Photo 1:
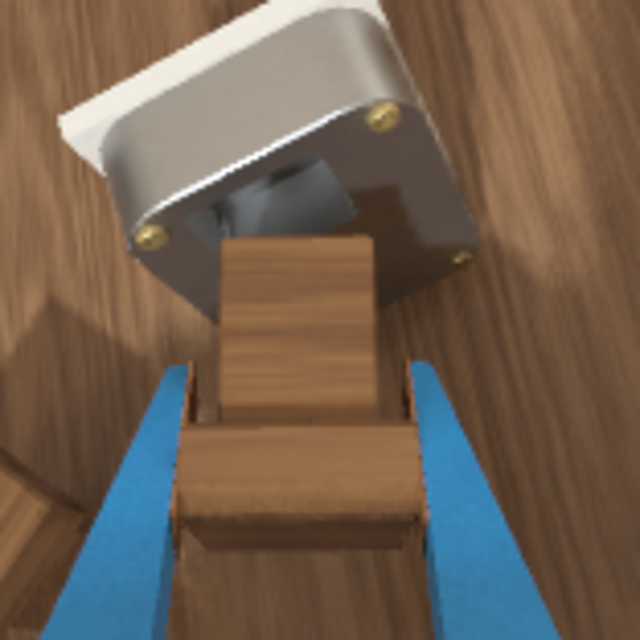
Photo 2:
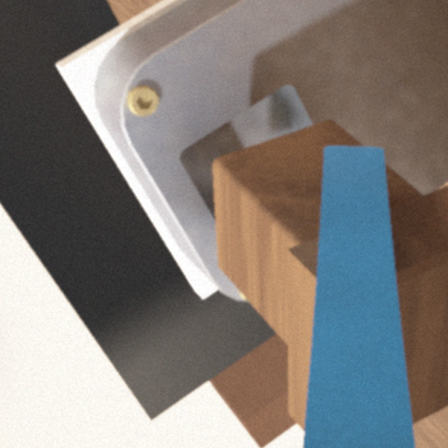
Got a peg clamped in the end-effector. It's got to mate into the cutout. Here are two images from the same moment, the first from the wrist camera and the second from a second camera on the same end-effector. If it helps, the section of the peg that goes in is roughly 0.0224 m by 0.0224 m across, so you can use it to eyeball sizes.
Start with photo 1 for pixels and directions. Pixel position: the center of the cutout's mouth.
x=275, y=216
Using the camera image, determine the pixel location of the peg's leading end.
x=298, y=262
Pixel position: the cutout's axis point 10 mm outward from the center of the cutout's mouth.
x=295, y=268
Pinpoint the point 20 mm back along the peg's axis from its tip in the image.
x=299, y=387
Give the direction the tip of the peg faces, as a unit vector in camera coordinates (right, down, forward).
[0.00, -0.95, 0.31]
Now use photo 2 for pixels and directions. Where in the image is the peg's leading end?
x=273, y=192
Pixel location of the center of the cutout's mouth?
x=264, y=173
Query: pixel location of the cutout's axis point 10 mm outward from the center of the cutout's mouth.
x=287, y=187
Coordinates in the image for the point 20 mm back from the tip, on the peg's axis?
x=341, y=258
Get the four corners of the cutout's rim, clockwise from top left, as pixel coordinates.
x=176, y=154, x=291, y=81, x=346, y=190, x=239, y=262
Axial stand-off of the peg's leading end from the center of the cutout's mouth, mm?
10.8 mm
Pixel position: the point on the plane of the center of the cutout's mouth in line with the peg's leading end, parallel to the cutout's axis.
x=248, y=175
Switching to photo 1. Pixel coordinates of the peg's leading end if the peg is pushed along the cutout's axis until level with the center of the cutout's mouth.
x=276, y=206
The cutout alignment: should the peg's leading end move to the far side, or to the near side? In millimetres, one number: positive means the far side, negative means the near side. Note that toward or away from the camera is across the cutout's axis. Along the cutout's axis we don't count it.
2.9
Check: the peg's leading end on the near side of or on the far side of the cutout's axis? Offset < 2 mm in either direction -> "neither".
Near side
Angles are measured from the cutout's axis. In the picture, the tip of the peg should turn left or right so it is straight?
left
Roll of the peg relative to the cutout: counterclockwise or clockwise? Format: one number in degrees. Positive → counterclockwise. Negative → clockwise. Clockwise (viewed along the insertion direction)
-18
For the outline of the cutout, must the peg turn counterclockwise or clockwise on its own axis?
Counterclockwise
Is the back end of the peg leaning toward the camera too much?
No
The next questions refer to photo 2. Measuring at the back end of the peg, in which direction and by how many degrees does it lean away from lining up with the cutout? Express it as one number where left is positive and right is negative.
-10°
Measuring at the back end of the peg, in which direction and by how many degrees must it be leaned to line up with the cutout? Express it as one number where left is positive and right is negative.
+10°
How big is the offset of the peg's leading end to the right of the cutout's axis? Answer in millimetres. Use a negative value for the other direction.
-3.0
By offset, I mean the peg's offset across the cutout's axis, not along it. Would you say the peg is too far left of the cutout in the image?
Yes
